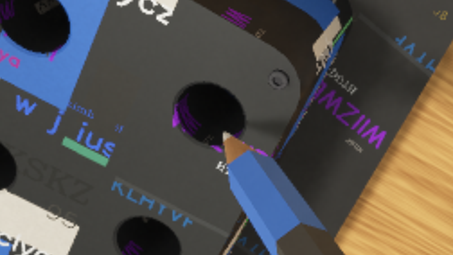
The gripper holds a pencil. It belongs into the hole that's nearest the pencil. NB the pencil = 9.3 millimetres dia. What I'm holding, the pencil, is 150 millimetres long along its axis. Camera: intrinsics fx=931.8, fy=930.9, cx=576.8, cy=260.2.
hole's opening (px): x=209, y=116
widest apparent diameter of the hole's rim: 72 px
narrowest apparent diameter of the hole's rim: 58 px
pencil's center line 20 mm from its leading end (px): x=250, y=170
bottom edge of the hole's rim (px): x=216, y=147
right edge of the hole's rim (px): x=243, y=116
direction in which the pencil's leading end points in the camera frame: [-0.51, -0.44, 0.74]
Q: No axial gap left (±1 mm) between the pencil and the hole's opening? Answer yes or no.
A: no
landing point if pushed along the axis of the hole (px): x=237, y=119
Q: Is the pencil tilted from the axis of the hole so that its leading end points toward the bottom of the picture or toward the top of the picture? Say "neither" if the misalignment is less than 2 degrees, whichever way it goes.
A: neither
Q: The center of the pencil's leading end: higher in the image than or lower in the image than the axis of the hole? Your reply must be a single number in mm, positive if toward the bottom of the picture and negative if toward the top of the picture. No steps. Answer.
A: 0.7
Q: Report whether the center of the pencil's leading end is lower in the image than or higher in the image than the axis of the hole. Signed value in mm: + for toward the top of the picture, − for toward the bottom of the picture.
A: -0.7
